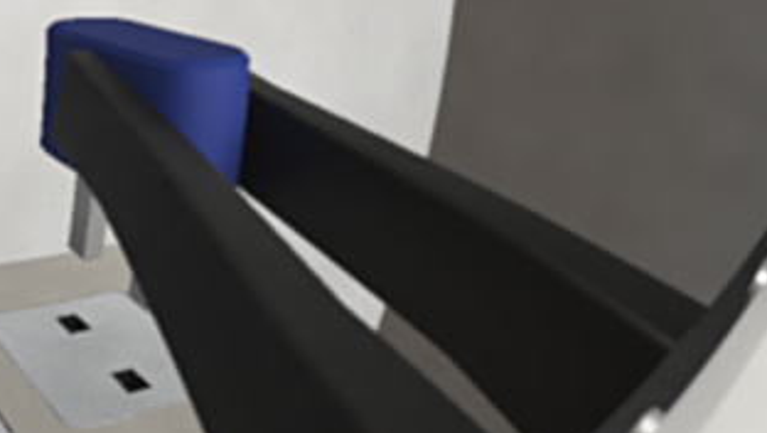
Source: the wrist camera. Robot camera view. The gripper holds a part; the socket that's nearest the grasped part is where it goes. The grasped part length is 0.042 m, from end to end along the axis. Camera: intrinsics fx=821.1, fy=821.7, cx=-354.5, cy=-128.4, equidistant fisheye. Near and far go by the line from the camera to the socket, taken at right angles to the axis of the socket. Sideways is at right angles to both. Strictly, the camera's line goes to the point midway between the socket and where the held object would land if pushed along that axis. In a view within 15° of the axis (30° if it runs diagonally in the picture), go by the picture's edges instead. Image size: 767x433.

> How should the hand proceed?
It's lined up and straight, so slide it straight in.
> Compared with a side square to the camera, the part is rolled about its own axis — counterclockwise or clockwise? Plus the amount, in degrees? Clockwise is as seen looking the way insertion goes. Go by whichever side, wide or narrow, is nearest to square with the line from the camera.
Counterclockwise, 35°
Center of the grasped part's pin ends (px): (114, 277)
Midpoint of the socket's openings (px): (100, 350)
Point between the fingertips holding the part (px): (127, 88)
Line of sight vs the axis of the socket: 60°
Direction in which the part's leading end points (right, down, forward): [0.01, 1.00, -0.03]
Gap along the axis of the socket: 14.6 mm
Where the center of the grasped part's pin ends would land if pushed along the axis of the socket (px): (100, 350)
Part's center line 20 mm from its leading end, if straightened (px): (129, 167)
